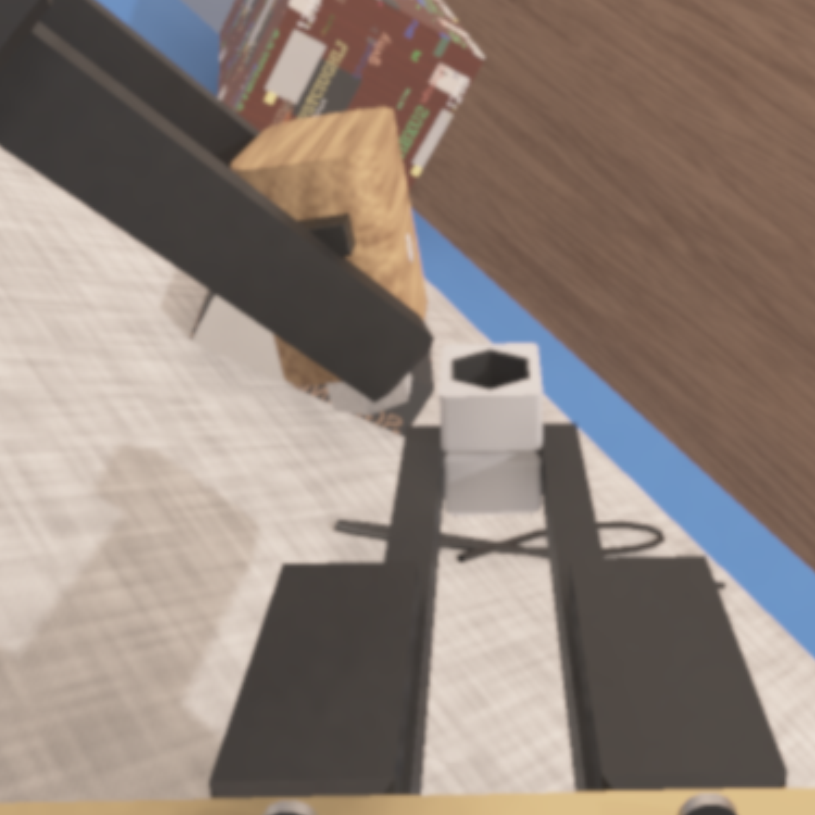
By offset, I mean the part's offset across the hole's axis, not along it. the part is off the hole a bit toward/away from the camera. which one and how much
toward, 27 mm

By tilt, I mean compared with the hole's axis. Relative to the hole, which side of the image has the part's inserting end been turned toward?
Right

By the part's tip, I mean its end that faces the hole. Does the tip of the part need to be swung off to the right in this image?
No.

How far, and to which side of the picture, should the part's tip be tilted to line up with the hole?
7° to the left

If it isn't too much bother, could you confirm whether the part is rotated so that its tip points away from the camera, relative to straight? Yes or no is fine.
No

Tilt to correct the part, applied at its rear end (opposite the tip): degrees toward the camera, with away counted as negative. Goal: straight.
4°

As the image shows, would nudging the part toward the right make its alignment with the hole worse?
No
